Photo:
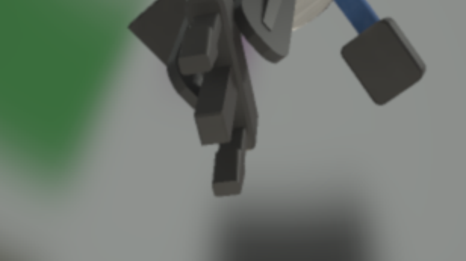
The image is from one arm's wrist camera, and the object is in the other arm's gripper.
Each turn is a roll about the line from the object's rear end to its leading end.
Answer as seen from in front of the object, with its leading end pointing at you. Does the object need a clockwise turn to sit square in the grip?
No

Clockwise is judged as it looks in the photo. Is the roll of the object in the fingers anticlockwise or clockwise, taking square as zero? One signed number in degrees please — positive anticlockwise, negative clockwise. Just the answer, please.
-30
